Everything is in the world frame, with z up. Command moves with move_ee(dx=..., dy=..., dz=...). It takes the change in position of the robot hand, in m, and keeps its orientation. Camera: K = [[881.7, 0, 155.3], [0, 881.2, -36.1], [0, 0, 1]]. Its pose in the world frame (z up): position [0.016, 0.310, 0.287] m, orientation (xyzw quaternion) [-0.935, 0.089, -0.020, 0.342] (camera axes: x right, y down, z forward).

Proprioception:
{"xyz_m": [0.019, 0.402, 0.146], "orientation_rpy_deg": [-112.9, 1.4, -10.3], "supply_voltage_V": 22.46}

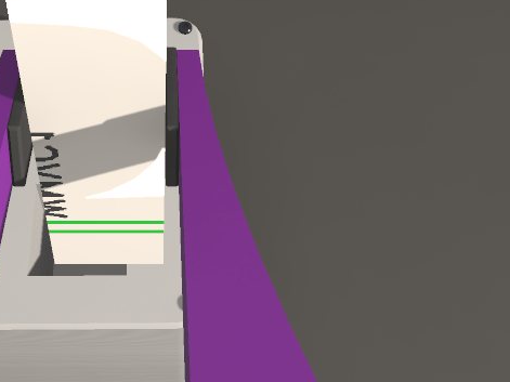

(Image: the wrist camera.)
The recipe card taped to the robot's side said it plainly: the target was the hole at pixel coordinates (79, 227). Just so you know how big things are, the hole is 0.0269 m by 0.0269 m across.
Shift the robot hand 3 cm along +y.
move_ee(dx=0.000, dy=0.030, dz=0.000)
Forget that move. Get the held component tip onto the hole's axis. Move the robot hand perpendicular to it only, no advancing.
move_ee(dx=-0.009, dy=0.019, dz=0.000)
